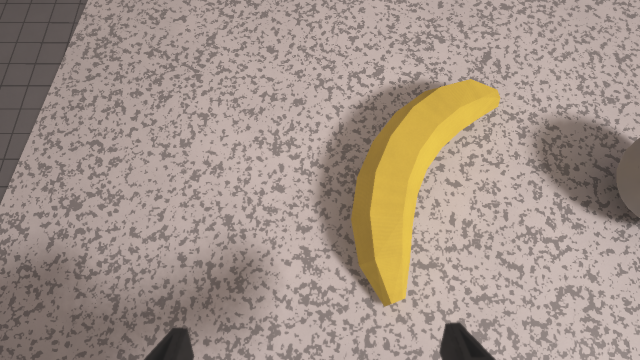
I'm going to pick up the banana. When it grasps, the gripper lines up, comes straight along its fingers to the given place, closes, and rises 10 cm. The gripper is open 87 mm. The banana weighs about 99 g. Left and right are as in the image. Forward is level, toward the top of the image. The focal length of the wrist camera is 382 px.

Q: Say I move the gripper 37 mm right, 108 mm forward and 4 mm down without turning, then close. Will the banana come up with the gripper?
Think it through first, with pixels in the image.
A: Open fingertips: (304, 86) and (492, 84)
Their height above the table: 73 mm
Way in: clear.
Between the pads: nothing. They close 49 mm to the side of it.
Answer: No.

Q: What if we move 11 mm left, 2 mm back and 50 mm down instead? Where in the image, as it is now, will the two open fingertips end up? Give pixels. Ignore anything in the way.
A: (200, 344) and (387, 340)

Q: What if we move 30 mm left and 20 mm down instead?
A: (130, 340) and (350, 336)
